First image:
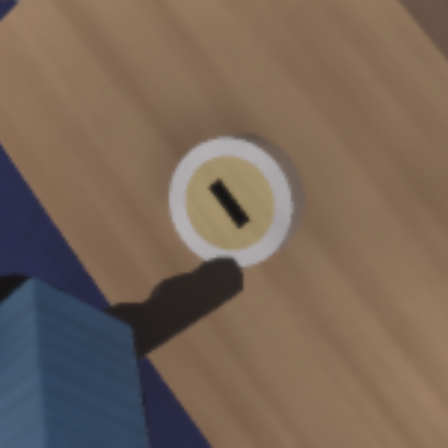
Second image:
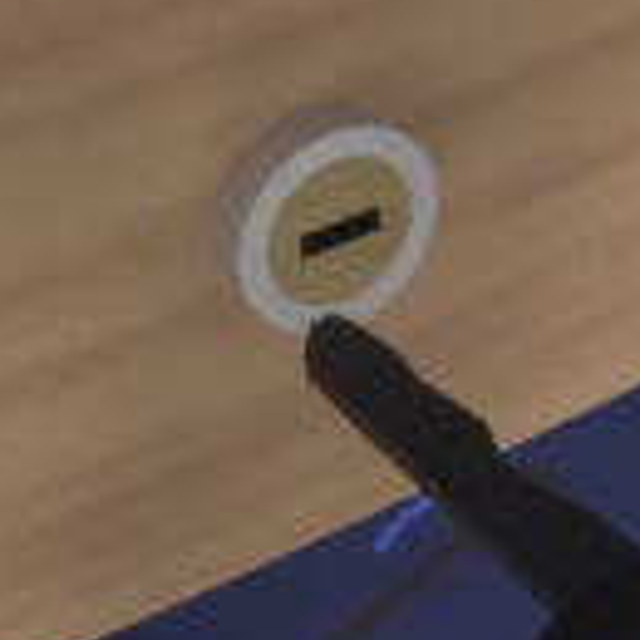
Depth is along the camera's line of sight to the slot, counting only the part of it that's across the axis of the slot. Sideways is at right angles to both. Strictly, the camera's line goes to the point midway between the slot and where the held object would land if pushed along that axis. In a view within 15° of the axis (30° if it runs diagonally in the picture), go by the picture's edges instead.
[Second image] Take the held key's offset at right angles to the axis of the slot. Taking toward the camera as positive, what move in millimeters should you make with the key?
-4.2 mm
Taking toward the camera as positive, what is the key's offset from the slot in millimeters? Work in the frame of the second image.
4.2 mm
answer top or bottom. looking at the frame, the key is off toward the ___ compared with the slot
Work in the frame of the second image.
bottom
